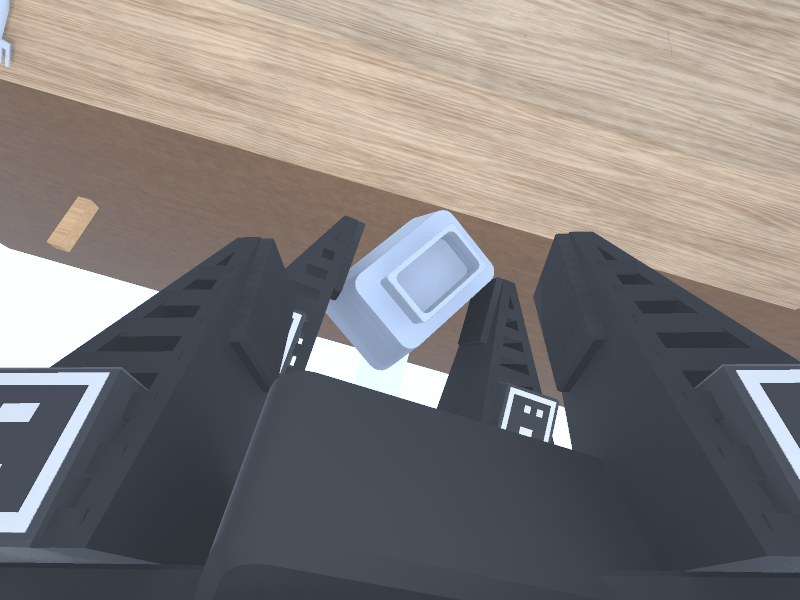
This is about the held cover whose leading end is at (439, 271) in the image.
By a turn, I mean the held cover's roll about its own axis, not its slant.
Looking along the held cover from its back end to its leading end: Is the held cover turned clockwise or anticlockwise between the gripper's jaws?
anticlockwise
